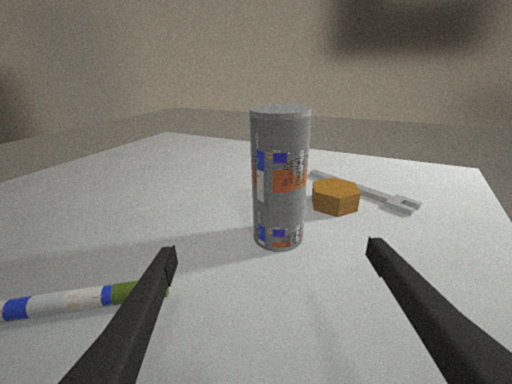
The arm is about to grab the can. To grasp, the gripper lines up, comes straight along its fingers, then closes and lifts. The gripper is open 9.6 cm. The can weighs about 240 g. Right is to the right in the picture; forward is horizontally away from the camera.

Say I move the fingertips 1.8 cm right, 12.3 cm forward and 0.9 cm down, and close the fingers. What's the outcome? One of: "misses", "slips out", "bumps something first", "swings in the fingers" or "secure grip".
secure grip

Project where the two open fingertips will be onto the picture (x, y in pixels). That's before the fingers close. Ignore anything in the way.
(233, 175) and (335, 171)

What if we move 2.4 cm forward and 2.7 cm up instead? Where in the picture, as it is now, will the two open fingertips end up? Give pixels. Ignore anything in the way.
(180, 185) and (357, 178)

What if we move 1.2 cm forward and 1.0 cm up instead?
(179, 223) and (361, 215)

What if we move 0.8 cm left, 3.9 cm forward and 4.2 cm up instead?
(169, 149) and (338, 143)

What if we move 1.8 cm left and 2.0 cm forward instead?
(154, 231) and (321, 224)

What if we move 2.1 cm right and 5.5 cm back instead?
(196, 368) and (498, 351)

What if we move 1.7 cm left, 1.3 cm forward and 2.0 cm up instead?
(144, 206) and (330, 199)

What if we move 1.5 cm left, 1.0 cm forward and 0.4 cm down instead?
(155, 248) and (331, 240)
